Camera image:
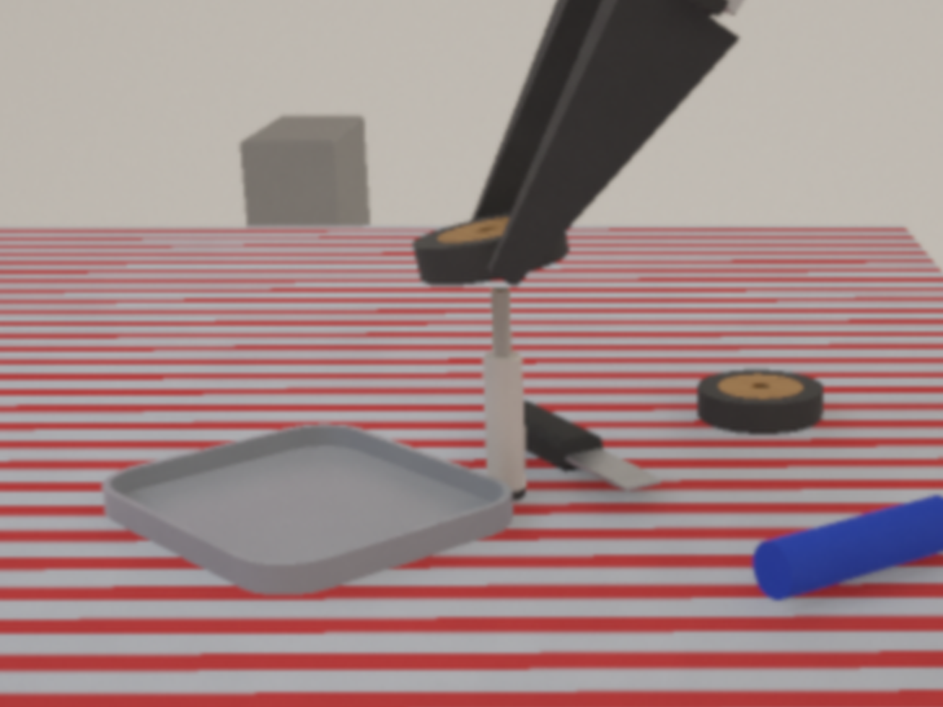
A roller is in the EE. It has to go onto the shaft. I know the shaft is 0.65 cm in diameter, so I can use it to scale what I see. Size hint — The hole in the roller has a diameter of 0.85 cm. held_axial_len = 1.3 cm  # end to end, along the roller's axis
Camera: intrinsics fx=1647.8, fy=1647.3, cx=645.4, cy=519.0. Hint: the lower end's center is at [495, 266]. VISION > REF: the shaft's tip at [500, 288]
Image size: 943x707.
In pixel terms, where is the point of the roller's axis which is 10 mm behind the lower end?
[489, 237]
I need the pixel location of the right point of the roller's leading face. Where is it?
[570, 252]
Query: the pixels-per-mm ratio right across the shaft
2.9
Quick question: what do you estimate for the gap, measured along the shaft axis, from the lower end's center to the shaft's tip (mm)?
7.7 mm
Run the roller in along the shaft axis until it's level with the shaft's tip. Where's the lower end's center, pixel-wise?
[496, 288]
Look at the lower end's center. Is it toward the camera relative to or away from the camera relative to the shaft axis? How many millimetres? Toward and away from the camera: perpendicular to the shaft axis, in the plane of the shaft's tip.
Hard to tell from this view: probably between 7.0 mm toward and 10.0 mm away. I'd look again from closer, or from another side.
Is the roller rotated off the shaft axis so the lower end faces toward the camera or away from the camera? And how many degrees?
Toward, 1°
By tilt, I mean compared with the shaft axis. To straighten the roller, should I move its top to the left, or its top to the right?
Top to the right
